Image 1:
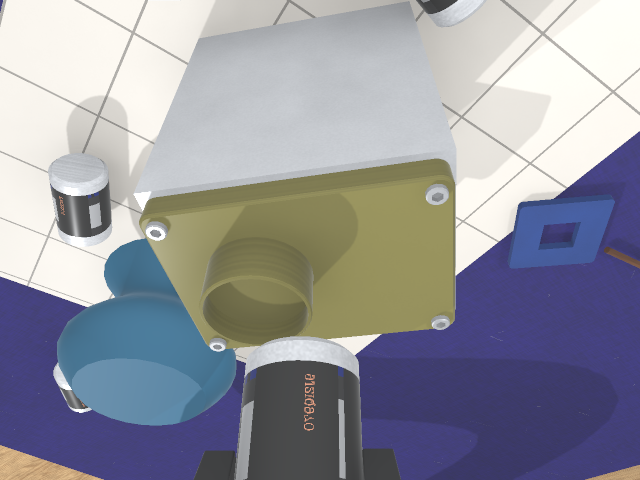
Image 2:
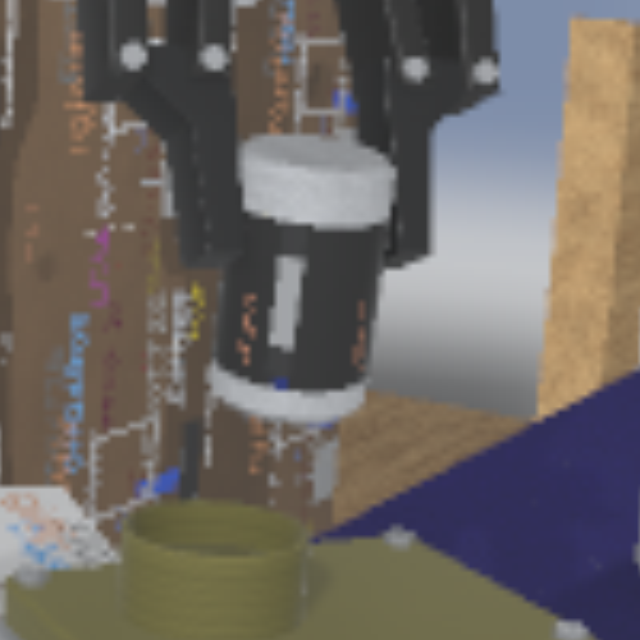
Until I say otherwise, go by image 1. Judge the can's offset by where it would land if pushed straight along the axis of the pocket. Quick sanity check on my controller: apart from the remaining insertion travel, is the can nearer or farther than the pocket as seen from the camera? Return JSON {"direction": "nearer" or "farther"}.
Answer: {"direction": "nearer"}
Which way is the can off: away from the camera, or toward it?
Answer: toward
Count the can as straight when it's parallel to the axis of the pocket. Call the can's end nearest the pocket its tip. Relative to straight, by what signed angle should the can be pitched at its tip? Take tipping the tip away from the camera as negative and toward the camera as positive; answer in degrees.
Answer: -9°
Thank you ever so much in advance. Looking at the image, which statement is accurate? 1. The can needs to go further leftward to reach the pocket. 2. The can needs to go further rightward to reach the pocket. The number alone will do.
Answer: 1
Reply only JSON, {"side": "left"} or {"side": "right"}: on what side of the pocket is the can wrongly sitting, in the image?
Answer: {"side": "right"}
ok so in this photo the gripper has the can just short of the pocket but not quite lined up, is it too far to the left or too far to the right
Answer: too far to the right
